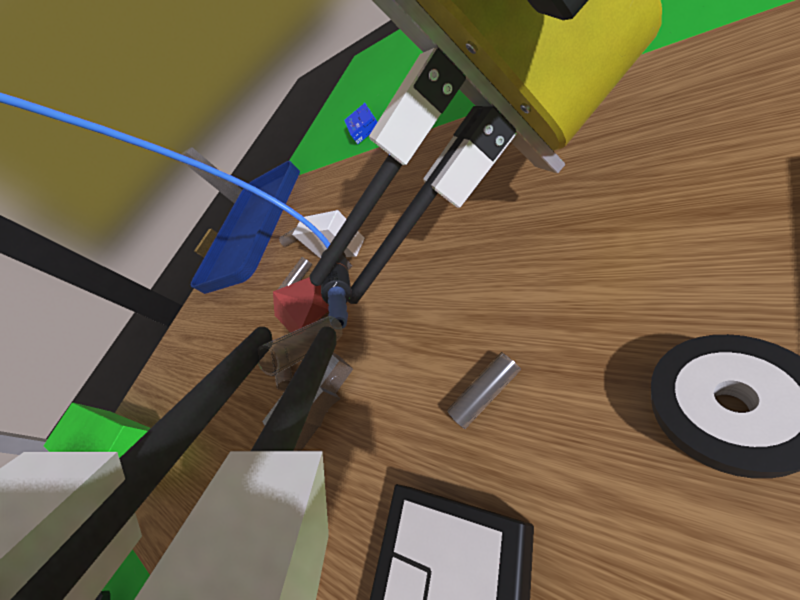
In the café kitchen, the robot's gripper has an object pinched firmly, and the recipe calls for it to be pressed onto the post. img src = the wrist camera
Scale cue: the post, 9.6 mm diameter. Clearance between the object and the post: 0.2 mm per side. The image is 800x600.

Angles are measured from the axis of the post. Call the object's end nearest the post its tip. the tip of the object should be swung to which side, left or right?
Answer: left
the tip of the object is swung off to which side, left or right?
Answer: right
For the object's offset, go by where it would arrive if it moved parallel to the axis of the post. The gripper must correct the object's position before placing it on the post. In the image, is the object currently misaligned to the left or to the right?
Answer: To the left
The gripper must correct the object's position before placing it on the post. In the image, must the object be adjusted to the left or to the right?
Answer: To the right
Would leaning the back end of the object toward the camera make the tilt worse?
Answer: Yes
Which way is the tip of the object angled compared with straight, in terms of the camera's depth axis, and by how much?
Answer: Away from the camera, 17°
